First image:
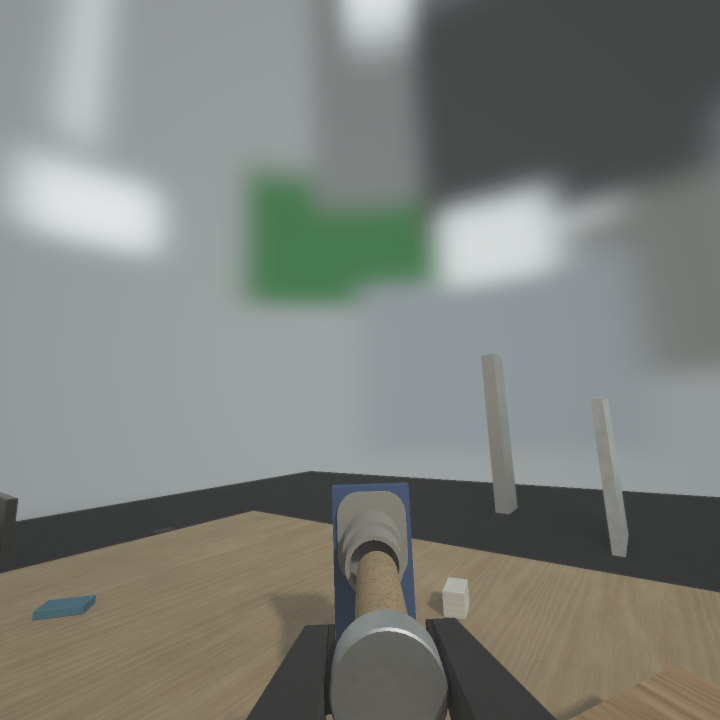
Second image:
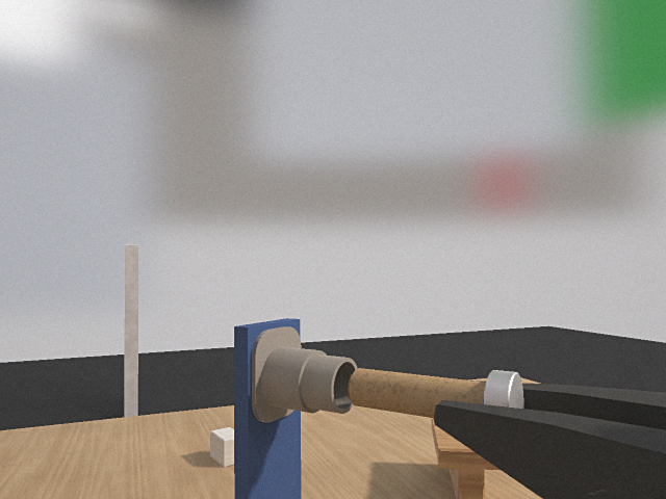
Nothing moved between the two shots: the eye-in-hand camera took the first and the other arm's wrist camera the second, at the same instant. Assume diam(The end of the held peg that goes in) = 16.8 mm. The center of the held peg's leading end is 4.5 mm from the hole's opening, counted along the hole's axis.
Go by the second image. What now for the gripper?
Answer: It's lined up and straight, so push it straight in.
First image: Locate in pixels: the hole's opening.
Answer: [374, 566]
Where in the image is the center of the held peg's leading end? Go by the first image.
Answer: [376, 571]
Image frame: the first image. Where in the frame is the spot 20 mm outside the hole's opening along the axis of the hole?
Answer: [375, 587]
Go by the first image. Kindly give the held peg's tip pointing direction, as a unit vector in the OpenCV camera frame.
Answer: [0.01, 0.17, 0.99]
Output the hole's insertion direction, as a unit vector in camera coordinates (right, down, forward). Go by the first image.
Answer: [0.01, 0.17, 0.99]
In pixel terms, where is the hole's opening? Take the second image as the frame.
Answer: [345, 385]
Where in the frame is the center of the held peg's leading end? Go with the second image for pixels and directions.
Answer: [355, 386]
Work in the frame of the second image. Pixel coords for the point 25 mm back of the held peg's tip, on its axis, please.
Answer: [405, 393]
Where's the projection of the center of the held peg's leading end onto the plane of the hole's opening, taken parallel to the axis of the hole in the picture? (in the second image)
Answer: [346, 385]
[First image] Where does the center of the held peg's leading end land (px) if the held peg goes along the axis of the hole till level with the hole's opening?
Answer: [376, 567]
